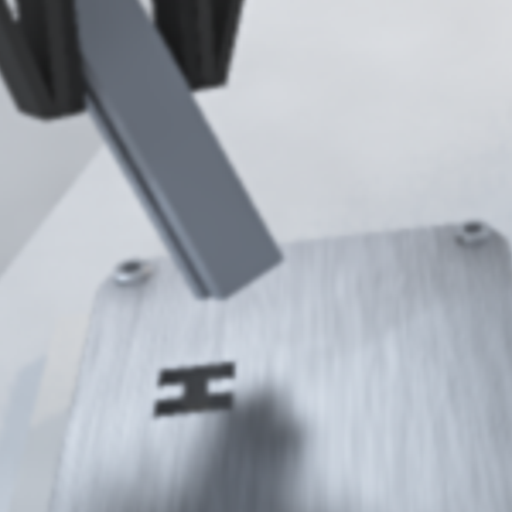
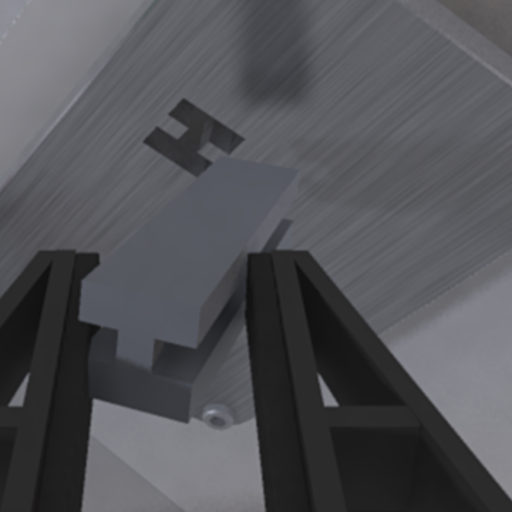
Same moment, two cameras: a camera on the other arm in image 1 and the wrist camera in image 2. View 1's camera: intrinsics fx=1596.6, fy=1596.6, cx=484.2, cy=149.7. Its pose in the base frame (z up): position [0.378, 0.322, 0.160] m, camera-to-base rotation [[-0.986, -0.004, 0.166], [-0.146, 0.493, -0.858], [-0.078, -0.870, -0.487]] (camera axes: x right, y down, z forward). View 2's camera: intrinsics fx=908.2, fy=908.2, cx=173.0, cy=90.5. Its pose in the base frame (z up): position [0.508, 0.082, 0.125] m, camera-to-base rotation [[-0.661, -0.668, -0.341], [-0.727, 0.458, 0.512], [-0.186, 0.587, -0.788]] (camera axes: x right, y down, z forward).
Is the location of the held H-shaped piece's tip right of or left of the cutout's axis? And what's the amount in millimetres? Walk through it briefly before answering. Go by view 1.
Tip at (240, 280), cutout at (195, 388)
Gap along the axis ≈ 12.6 mm
Pushed straight in, it lands at (253, 352)
Its miss has a component of 64.2 px right
Scale that way ≈ 7.1 px/mm
Offset = 64.2 / 7.1 = 9.0 mm
Final answer: 9.0 mm right
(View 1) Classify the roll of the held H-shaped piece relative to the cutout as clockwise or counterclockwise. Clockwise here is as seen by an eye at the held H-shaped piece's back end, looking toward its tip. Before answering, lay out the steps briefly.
Across its tip, its midline runs from (209, 300) to (269, 260)
Matched to the cutout, that would run from (207, 296) to (273, 263)
So it's rolled about 35° counterclockwise
Final answer: counterclockwise
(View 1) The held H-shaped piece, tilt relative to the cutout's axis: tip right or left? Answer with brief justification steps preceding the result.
Tip at (240, 280)
30 mm back along its center line: (134, 94)
If it were straight, that would be at (205, 91)
The difference has a component of 70.0 px left
At about 7.53 px/mm, that's 70.0 / 7.53 = 9.3 mm
Its back end leans asin(9.3 / 30) = 18° that way, so its tip points right
Final answer: right
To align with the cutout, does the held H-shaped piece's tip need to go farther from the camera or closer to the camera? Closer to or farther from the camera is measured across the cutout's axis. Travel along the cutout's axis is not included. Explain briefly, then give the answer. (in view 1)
View 1: tip at (240, 280), cutout at (195, 388)
View 2: tip at (255, 201), cutout at (192, 140)
Let g be the gap along the axis, d the offset away from view 1's camera, and s the offset to the right in view 1
s ≈ 9.0 mm
In view 1 it looks 13.5 mm out along the axis: 0.81 g + 0.59 d - 0.01 s = 13.5
In view 2 it looks 5.6 mm out along the axis: 0.65 g - 0.74 d + 0.18 s = 5.6
Solving: g = 12.6 mm, d = 5.7 mm
Final answer: closer
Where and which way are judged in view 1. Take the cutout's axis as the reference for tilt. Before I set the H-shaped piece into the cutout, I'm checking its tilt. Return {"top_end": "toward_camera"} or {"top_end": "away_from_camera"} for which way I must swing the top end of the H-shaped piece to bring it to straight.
{"top_end": "toward_camera"}
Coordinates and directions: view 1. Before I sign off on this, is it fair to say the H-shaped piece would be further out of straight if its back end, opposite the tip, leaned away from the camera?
Yes
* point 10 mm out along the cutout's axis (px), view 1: (183, 331)
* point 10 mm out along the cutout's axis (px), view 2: (180, 186)
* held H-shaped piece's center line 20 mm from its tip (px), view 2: (216, 250)
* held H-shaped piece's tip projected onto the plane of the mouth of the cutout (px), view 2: (265, 141)
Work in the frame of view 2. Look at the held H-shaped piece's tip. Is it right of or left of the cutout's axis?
right
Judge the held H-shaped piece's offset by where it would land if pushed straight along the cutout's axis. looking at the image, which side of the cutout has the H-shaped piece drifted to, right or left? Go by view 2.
right
